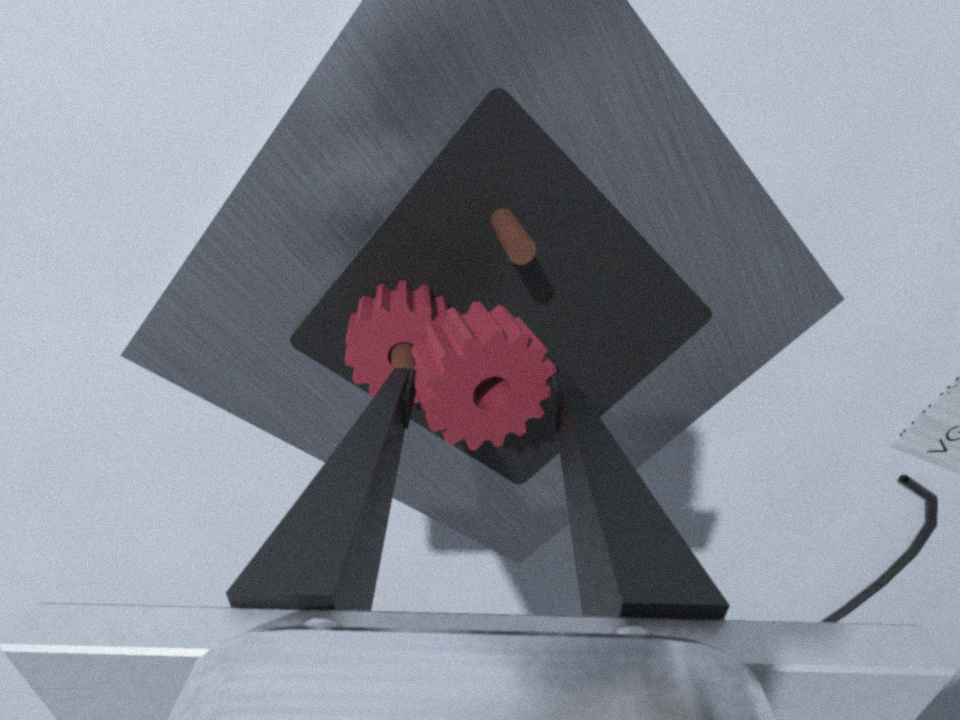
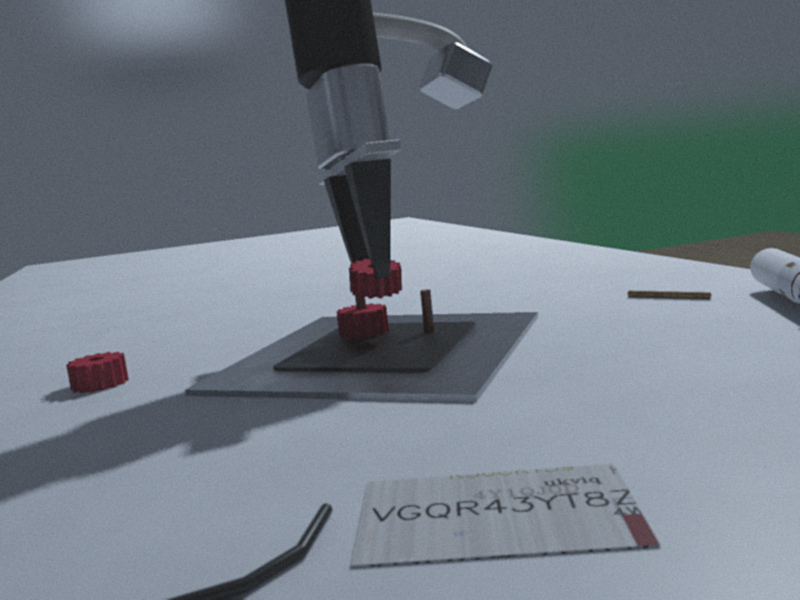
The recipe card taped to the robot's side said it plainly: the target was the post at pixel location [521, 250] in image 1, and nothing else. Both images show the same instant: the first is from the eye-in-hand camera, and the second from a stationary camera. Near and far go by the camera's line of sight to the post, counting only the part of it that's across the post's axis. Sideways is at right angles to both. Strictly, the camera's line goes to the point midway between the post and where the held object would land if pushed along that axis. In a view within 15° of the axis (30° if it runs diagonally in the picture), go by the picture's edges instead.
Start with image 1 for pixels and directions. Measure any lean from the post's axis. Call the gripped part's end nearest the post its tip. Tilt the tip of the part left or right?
Right
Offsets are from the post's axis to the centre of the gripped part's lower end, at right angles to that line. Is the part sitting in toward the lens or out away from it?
out
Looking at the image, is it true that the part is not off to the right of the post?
Yes
